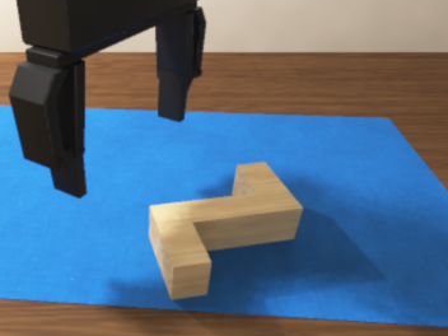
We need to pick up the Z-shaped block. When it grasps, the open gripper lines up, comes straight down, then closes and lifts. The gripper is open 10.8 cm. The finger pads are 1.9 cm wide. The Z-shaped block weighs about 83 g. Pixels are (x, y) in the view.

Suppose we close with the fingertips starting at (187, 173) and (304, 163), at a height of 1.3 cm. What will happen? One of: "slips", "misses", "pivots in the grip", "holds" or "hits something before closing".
misses
